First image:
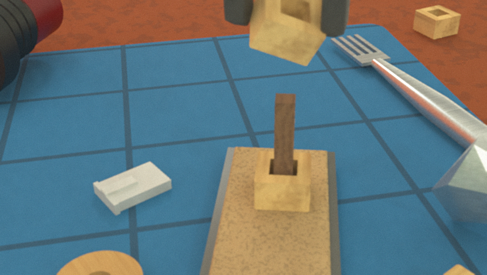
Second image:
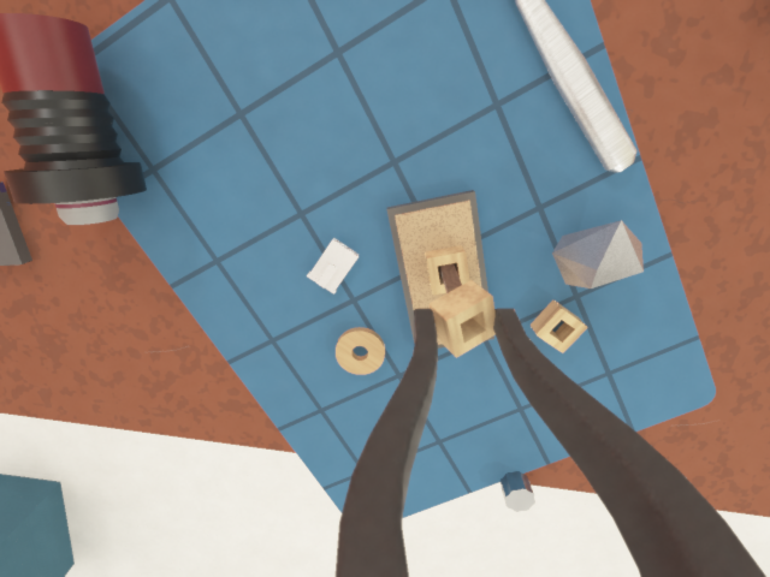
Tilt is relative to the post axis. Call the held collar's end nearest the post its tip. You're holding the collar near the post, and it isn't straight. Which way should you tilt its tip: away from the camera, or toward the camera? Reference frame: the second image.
away
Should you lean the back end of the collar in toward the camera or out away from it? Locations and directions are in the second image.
toward
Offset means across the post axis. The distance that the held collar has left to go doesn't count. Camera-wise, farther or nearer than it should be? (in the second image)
Nearer
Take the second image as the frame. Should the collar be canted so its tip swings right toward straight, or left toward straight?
Right
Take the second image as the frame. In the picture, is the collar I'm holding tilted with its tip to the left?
Yes
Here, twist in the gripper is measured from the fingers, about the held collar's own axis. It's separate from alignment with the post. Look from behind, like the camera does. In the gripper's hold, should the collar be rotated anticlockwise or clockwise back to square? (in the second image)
It should be rotated clockwise by 16 degrees.
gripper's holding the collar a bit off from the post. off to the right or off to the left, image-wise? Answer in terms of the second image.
to the left
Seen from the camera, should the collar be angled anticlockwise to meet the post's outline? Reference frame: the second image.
No
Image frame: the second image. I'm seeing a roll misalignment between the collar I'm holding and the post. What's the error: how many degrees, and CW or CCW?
7° CCW
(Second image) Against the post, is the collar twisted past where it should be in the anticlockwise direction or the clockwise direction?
anticlockwise
